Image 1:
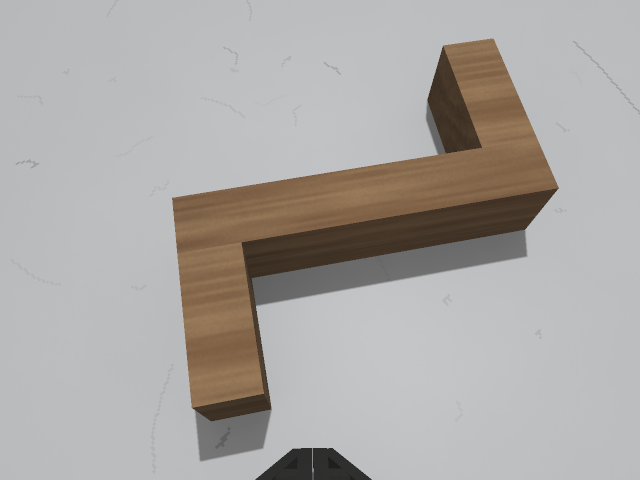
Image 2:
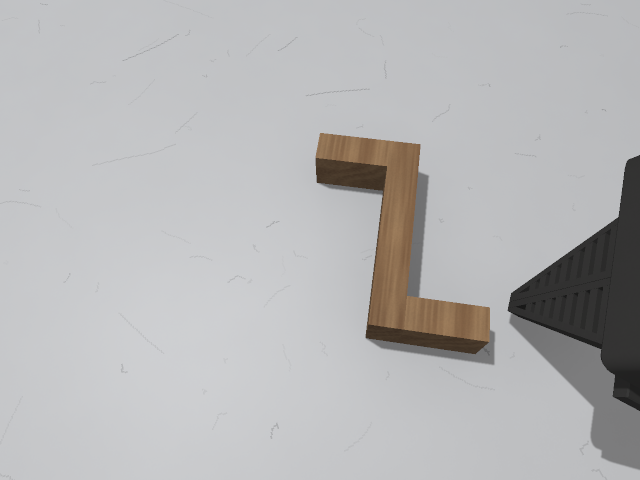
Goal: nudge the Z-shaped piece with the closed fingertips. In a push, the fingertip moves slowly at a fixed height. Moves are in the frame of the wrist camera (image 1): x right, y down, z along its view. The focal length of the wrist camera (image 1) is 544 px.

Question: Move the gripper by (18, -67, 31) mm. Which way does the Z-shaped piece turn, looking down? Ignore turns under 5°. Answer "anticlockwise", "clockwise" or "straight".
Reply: straight

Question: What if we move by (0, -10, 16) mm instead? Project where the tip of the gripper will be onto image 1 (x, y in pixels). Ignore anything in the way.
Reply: (313, 401)

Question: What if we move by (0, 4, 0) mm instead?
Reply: (312, 478)

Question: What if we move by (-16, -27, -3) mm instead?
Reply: (247, 356)

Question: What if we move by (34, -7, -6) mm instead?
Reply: (457, 443)

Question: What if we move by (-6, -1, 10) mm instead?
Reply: (290, 443)
